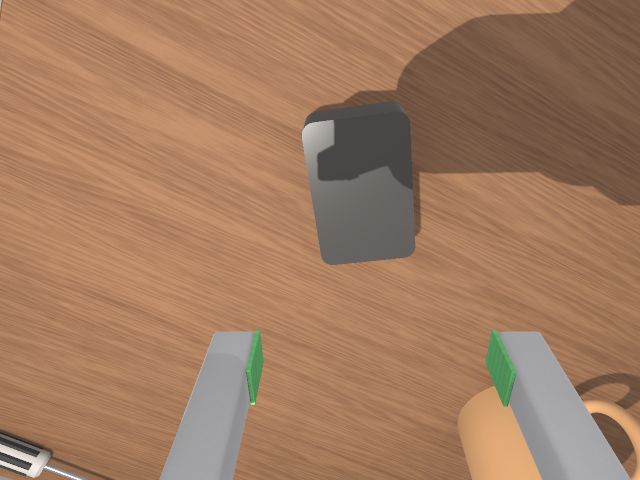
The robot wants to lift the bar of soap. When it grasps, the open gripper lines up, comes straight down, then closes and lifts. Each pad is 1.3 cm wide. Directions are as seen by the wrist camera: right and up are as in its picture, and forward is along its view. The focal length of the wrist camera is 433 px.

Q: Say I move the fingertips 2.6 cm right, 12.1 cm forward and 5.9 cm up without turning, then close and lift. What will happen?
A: A finger hits the bar of soap on the way in.
